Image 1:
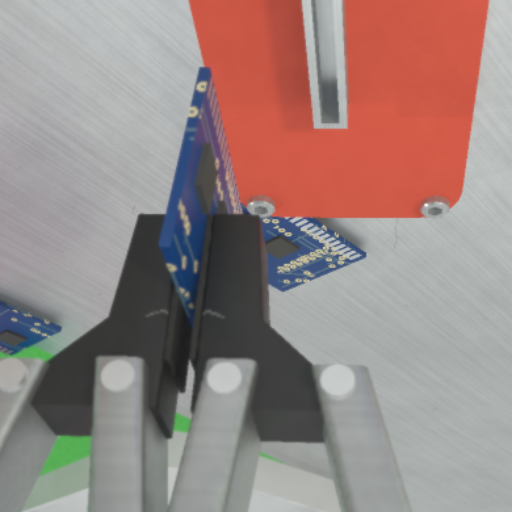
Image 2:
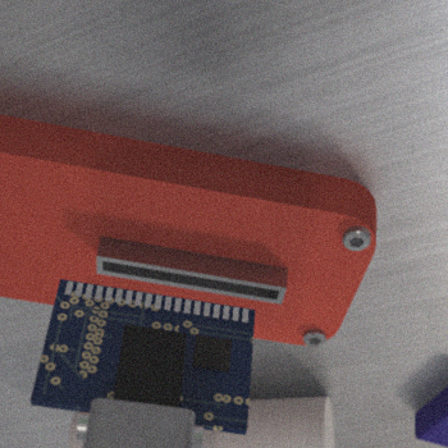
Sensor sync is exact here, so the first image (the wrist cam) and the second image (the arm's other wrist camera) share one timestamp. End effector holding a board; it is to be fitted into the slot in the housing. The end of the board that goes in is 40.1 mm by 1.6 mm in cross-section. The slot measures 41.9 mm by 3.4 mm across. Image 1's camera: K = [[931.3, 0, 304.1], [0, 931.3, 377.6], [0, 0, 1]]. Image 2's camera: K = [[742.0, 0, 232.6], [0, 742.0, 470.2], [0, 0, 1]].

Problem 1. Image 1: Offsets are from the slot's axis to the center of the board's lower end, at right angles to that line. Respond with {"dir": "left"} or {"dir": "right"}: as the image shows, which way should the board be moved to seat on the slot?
{"dir": "right"}

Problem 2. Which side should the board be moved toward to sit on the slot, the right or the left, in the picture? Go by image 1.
right

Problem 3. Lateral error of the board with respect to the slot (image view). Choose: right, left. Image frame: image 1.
Left

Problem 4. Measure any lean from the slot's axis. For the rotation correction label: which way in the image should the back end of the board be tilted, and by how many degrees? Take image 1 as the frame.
Right, 4.4°

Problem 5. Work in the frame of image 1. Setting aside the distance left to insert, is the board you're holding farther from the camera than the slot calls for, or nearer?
Farther

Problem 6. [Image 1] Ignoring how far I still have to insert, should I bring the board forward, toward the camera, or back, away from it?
I should bring it forward.

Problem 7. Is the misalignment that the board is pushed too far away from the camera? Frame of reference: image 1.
Yes
